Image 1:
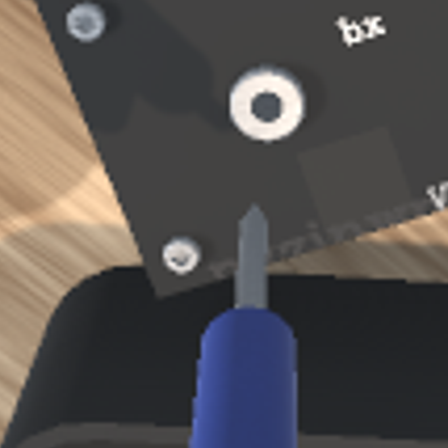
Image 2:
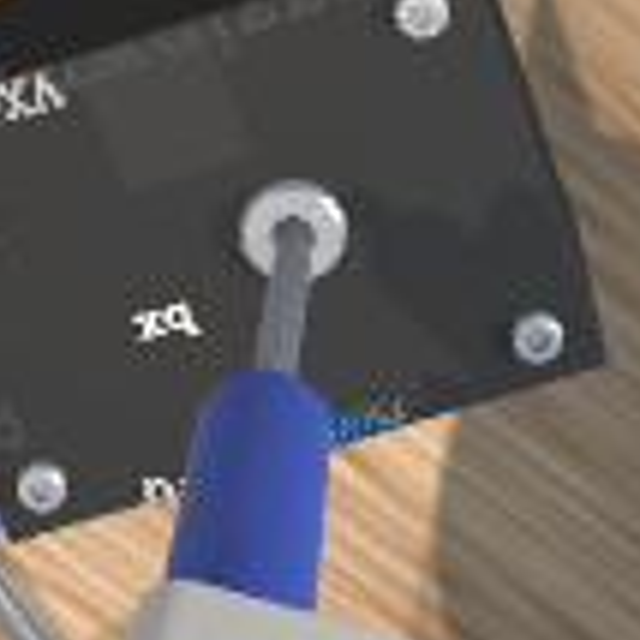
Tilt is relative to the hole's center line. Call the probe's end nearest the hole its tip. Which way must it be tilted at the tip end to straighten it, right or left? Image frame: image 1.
right

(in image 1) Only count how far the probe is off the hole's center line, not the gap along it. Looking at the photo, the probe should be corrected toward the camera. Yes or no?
Yes
